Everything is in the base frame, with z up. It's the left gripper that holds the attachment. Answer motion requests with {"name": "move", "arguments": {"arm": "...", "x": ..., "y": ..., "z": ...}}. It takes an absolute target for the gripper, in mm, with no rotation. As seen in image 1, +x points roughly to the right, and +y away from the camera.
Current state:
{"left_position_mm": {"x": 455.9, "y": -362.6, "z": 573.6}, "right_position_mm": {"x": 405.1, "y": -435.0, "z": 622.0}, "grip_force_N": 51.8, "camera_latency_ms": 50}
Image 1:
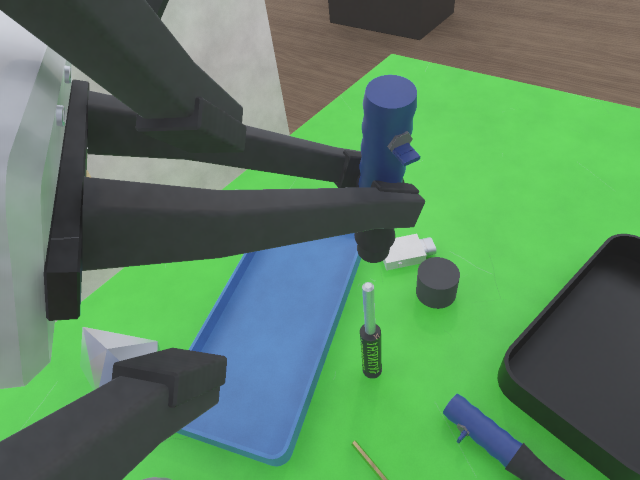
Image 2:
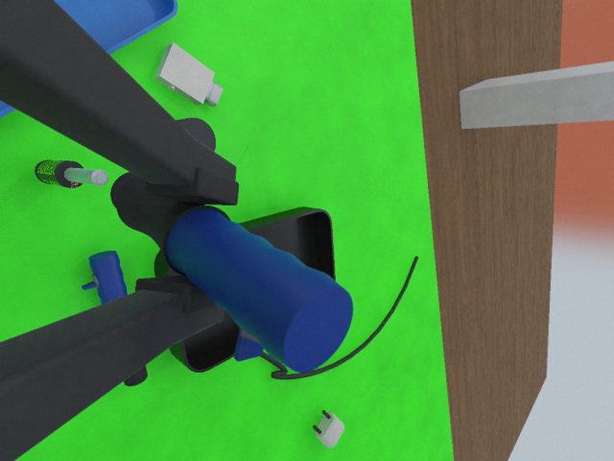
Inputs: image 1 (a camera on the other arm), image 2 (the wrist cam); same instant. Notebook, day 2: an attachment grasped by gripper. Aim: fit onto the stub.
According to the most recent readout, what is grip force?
51.8 N
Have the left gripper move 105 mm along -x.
{"name": "move", "arguments": {"arm": "left", "x": 350.9, "y": -362.6, "z": 573.6}}
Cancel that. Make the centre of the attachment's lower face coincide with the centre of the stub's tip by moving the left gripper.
{"name": "move", "arguments": {"arm": "left", "x": 452.5, "y": -359.7, "z": 539.8}}
